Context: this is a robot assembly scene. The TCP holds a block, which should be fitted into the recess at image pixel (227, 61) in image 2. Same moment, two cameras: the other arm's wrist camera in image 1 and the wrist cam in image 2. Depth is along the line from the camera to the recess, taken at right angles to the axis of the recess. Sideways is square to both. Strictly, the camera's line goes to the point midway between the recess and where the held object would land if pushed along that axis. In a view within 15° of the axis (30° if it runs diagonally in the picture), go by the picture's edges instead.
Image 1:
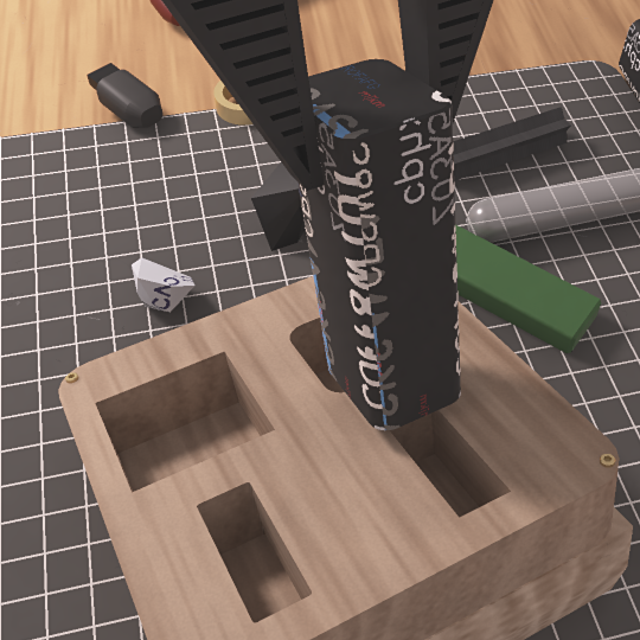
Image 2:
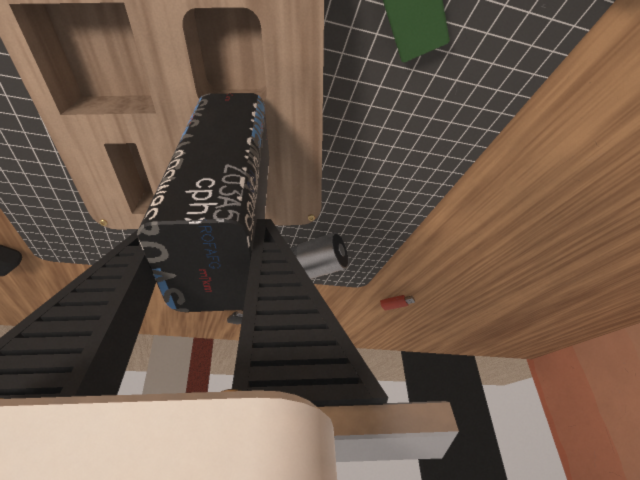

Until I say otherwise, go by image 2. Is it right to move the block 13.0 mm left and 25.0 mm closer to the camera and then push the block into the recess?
Yes. It's already straight, so go ahead.
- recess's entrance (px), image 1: [350, 345]
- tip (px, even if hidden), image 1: [393, 380]
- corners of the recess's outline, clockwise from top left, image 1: [283, 332], [365, 298], [423, 359], [333, 398]
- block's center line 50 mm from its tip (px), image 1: [378, 230]
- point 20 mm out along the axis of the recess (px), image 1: [342, 293]
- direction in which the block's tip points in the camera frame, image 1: [0.08, 0.76, 0.65]
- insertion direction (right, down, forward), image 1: [0.10, 0.76, 0.65]
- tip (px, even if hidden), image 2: [235, 133]
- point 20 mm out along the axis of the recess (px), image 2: [219, 77]
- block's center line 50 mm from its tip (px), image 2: [220, 198]
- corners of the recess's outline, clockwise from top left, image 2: [178, 8], [259, 7], [267, 106], [199, 107]
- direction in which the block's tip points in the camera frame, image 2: [-0.05, -0.66, 0.75]
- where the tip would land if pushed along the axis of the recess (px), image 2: [237, 127]
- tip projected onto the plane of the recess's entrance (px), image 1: [395, 396]
